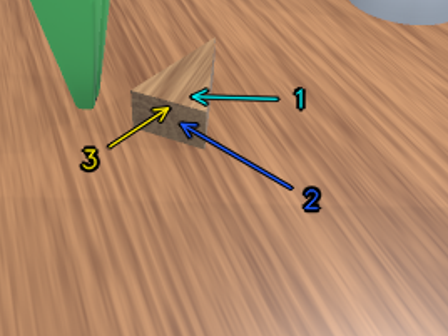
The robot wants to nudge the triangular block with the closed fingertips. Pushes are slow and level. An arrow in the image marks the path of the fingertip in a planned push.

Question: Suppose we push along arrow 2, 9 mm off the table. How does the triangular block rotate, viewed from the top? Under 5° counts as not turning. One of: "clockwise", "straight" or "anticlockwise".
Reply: clockwise
